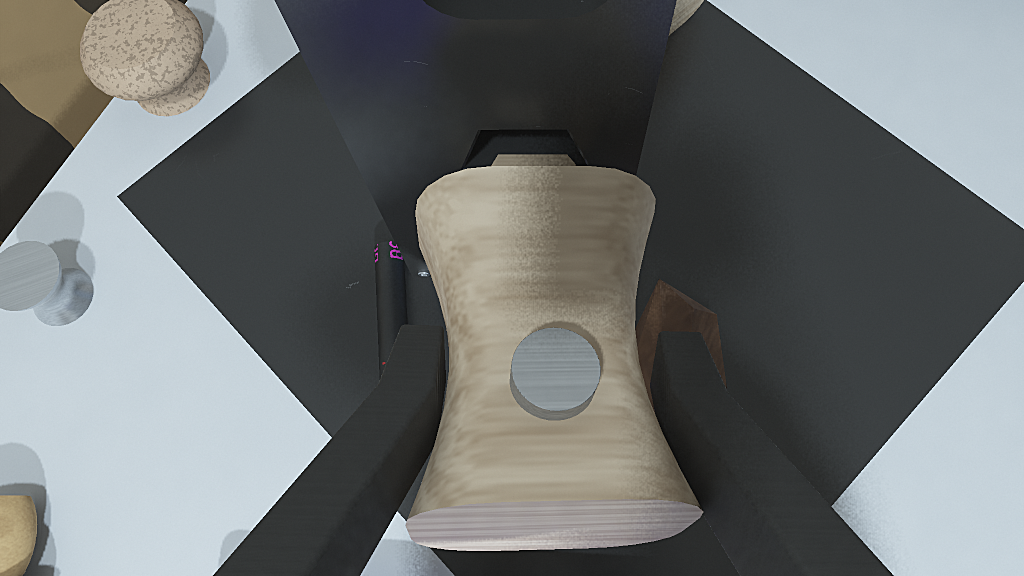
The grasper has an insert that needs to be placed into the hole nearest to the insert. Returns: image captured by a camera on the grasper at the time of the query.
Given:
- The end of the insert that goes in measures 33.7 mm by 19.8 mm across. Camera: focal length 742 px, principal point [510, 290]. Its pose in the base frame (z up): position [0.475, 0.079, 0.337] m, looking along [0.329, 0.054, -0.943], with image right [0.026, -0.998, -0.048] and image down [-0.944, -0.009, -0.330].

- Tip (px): [530, 174]
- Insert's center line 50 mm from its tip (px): [540, 350]
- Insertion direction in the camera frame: [0.03, -0.94, 0.33]
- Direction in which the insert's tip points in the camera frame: [-0.03, -0.88, 0.47]
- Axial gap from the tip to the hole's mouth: 5.7 mm
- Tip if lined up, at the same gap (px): [524, 171]
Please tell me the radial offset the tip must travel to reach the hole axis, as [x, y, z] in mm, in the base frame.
[0.0, 1.5, 1.7]
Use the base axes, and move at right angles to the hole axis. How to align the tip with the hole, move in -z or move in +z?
+z
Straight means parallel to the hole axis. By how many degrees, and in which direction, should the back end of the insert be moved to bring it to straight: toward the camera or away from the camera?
9°, away from the camera
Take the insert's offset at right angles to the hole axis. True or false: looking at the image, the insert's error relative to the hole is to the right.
True
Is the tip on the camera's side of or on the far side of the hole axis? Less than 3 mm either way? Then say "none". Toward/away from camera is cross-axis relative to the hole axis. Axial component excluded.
none
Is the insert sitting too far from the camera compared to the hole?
Yes
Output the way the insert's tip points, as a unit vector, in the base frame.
[0.99, 0.07, -0.15]
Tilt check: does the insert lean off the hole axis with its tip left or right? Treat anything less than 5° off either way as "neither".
neither
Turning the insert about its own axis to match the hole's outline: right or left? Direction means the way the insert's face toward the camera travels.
Left
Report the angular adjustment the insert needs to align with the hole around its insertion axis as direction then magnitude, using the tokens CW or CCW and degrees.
CCW 5
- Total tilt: 10°
